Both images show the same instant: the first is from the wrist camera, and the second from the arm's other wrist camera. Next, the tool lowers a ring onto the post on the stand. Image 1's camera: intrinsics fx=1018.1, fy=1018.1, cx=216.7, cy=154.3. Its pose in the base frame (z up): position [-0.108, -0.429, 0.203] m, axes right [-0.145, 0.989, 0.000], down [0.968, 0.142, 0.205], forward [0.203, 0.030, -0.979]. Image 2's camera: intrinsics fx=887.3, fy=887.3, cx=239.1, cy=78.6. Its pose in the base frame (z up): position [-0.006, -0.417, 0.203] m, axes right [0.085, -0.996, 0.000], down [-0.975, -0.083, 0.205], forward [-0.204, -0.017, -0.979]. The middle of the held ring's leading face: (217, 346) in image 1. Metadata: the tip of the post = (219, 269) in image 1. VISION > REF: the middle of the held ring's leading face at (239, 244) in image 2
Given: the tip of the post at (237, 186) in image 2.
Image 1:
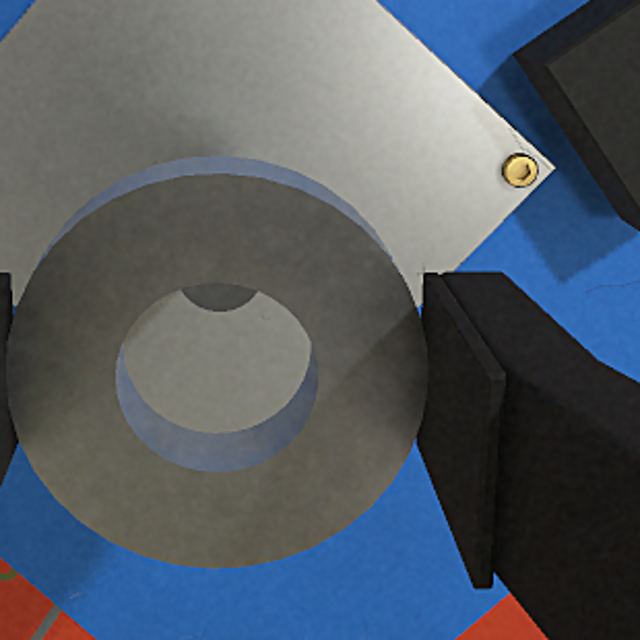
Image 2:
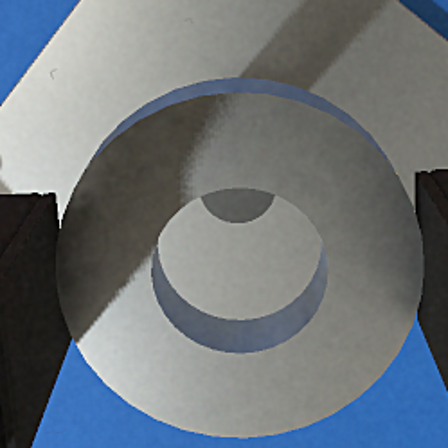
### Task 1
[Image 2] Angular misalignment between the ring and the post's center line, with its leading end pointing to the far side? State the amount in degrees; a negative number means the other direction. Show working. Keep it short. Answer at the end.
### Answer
Leading end at (239, 244)
10 mm back along its center line: (239, 272)
If it were straight, that would be at (239, 272)
The difference has a component of 0.2 px to the near side
At about 6.77 px/mm, that's 0.2 / 6.77 = 0.0 mm
Its rear end leans asin(0.0 / 10) = 0° that way
Final answer: 0
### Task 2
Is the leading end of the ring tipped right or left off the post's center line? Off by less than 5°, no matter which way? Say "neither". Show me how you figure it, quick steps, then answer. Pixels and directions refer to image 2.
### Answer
Leading end at (239, 244)
10 mm back along its center line: (239, 272)
If it were straight, that would be at (239, 272)
The difference has a component of 0.1 px right
At about 7.24 px/mm, that's 0.1 / 7.24 = 0.0 mm
Its rear end leans asin(0.0 / 10) = 0° that way
Final answer: neither
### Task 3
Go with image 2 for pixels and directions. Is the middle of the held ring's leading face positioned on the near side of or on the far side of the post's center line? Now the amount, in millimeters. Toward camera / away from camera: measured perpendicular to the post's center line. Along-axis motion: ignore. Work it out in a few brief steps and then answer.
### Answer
Image 2: leading end at (239, 244), post at (237, 186)
Image 1: leading end at (217, 346), post at (219, 269)
Let g be the gap along the axis, d the offset away from image 2's camera, and s the offset to the right in image 2
s ≈ 0.4 mm
In image 2 it looks 8.5 mm out along the axis: 0.32 g + 0.95 d = 8.5
In image 1 it looks 9.9 mm out along the axis: 0.31 g - 0.95 d - 0.07 s = 9.9
Solving: g = 29.3 mm, d = -0.9 mm
Final answer: Near side, 0.9 mm
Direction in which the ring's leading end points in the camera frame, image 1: [0.00, -0.21, 0.98]
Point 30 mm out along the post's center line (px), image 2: (237, 252)
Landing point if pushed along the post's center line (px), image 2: (239, 182)
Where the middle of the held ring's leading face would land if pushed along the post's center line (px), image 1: (217, 275)
